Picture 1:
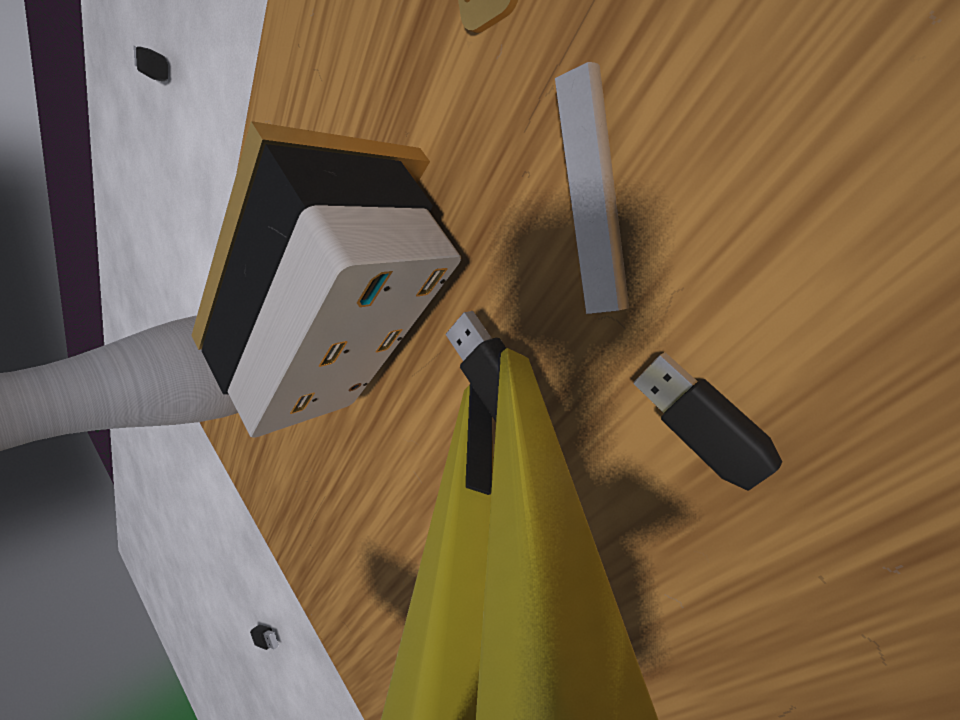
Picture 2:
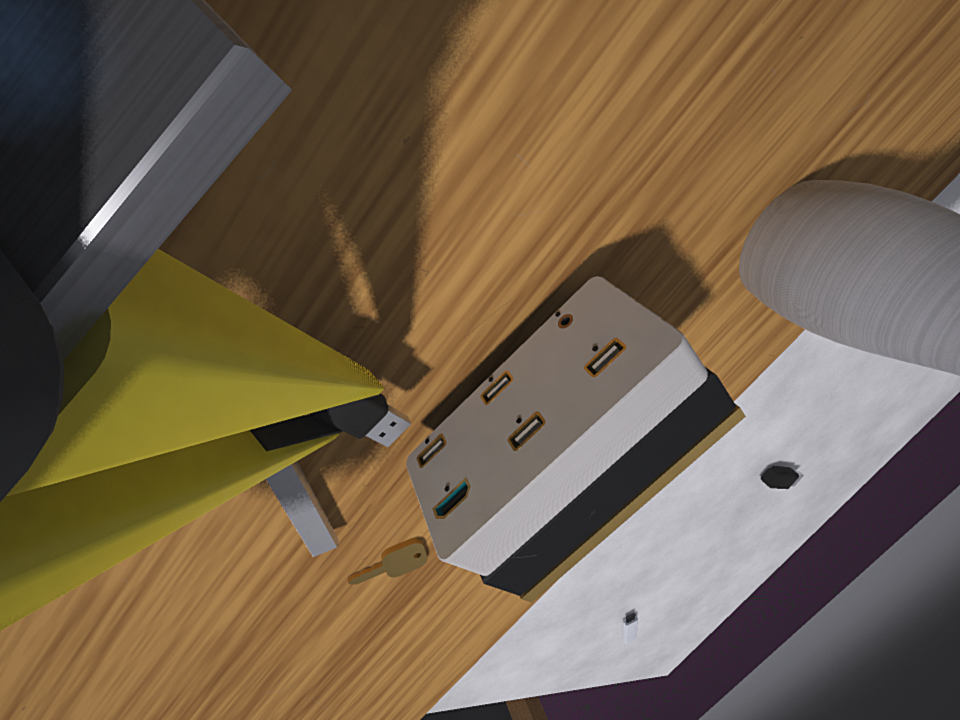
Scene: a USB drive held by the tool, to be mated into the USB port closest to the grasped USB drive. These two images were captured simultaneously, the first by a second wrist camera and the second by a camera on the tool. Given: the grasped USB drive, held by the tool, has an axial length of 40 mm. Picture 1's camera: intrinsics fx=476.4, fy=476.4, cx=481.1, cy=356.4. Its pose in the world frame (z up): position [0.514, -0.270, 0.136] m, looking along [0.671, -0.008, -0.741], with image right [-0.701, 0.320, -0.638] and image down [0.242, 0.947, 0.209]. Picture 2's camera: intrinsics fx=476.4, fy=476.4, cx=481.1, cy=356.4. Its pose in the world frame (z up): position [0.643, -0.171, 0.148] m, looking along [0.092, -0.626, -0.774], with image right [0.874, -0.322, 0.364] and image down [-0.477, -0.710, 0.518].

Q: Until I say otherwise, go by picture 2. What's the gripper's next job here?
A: It's lined up and straight, so slide it straight in.
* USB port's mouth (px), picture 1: (431, 282)
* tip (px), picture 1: (458, 322)
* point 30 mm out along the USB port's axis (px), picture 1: (480, 353)
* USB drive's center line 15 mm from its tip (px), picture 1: (483, 359)
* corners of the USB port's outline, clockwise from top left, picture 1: (435, 270), (445, 269), (427, 293), (417, 295)
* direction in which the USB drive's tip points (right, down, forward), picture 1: [-0.54, -0.80, 0.24]
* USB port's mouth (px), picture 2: (431, 450)
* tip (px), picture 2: (398, 431)
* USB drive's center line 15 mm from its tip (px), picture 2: (365, 413)
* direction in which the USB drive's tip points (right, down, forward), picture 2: [0.61, 0.50, 0.62]
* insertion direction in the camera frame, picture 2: [0.61, 0.50, 0.62]
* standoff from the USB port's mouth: 17.1 mm
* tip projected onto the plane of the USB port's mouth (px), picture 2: (431, 450)
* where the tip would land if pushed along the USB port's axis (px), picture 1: (431, 282)
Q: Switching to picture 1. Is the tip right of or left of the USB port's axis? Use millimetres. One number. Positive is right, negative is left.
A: 0.0
